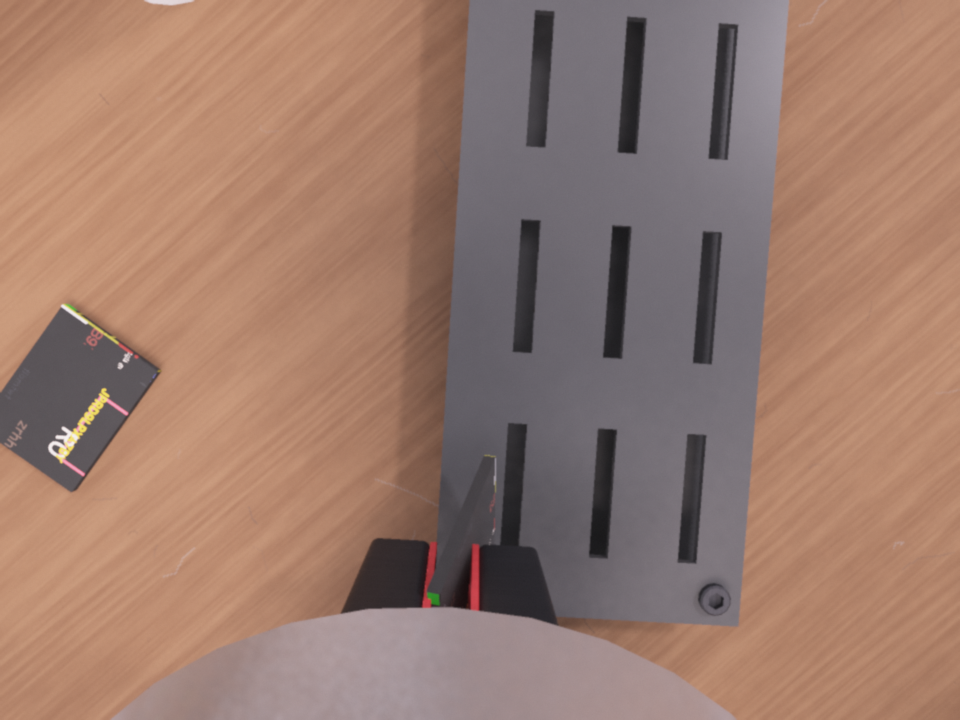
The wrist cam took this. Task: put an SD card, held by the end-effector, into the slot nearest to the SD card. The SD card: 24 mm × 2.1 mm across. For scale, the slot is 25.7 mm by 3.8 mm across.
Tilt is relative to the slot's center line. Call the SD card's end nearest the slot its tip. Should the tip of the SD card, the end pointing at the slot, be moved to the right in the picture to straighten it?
No
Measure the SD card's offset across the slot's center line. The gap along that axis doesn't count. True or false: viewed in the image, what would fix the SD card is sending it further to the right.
True
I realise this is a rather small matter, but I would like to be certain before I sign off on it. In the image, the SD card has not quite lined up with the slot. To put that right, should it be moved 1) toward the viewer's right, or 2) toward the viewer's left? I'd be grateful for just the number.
1
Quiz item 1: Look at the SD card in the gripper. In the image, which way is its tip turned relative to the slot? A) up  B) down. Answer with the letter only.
A
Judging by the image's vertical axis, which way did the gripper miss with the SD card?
Down
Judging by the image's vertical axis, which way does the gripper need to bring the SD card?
Up
